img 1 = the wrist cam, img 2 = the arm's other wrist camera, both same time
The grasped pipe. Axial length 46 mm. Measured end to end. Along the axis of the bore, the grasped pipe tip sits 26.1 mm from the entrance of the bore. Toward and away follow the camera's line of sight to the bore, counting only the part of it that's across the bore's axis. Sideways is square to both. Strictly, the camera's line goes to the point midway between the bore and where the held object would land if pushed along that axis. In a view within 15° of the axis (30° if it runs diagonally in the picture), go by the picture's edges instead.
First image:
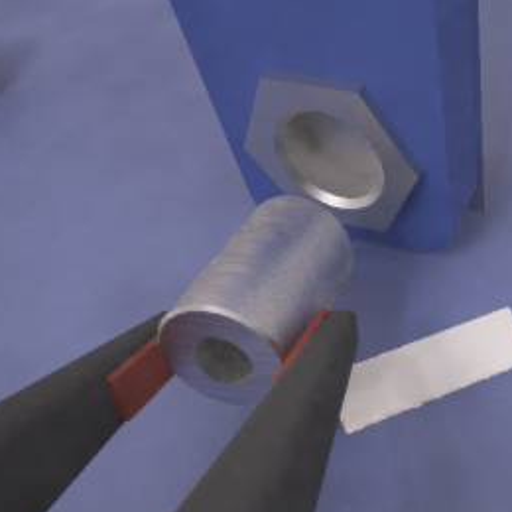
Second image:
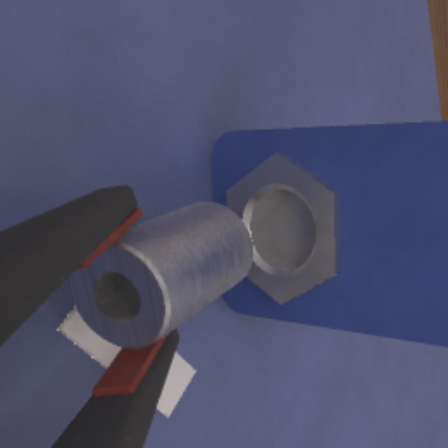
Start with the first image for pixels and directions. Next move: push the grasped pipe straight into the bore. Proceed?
Not yet. Swing the grasped pipe's back end 16 deg away from the viewer, pivoting on its tip. Move the grasped pipe 5.3 mm to the left and 3.3 mm toward the viewer. Then push it straight in.
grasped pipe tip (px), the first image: (301, 245)
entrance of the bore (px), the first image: (328, 162)
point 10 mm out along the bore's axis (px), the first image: (313, 185)
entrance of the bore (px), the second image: (278, 231)
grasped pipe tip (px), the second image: (212, 245)
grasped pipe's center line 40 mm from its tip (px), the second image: (132, 288)
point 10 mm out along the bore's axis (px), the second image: (259, 234)
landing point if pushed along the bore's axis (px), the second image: (264, 237)
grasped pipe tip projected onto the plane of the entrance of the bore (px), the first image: (341, 181)
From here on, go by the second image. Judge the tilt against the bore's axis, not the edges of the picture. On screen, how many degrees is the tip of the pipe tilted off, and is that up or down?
10°, up
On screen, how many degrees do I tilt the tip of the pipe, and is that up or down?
10°, down
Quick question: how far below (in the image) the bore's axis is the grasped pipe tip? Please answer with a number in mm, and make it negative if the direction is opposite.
1.3
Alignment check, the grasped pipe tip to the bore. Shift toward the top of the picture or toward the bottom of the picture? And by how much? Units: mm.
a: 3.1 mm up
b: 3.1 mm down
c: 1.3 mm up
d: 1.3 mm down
c
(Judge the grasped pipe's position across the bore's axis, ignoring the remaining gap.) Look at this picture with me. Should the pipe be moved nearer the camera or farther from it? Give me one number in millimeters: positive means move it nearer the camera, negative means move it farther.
+6.2 mm
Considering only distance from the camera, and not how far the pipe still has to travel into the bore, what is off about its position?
It is too far from the camera
